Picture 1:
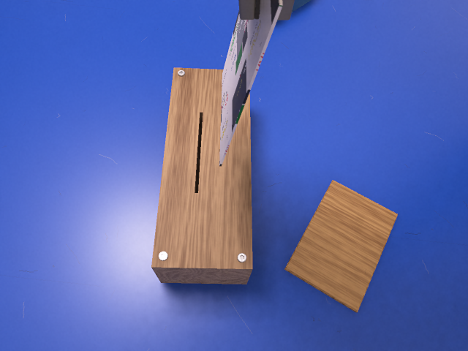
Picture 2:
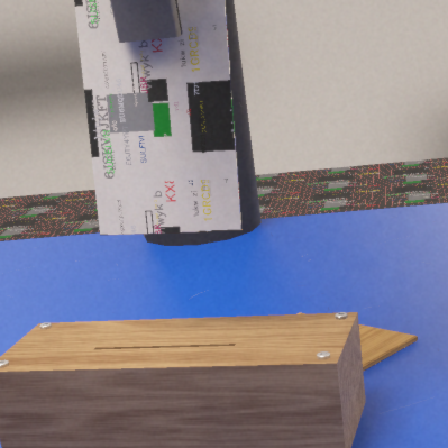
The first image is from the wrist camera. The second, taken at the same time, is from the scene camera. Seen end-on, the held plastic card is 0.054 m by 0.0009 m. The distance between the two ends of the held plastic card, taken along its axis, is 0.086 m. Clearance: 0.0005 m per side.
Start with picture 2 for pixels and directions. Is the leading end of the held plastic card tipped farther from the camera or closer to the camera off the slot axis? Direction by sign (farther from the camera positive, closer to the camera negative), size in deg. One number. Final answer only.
-8
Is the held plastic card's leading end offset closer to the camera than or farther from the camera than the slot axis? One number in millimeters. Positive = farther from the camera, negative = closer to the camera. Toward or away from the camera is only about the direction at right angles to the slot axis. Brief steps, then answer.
Picture 2: leading end at [170, 232], slot at [163, 346]
Picture 1: leading end at [221, 117], slot at [199, 150]
Let g be the gap along the axis, d the offset away from picture 2's camera, and s the offset to the right in picture 2
s ≈ 9.2 mm
In picture 2 it looks 40.5 mm out along the axis: 0.94 g + 0.34 d = 40.5
In picture 1 it looks 11.9 mm across the axis (right is positive): 0.97 d + 0.25 s = 11.9
Solving: g = 39.5 mm, d = 9.9 mm
Final answer: 9.9
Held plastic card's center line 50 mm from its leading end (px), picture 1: [246, 37]
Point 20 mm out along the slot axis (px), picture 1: [197, 130]
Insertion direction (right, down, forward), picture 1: [-0.05, 0.46, 0.88]
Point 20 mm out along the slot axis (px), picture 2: [154, 295]
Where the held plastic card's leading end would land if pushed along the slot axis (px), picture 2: [186, 333]
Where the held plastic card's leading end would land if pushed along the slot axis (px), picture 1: [220, 158]
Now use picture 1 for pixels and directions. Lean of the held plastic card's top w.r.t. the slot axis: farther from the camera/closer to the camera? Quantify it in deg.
Closer, 1°
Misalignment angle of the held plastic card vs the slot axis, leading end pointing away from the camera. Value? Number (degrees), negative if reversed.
1
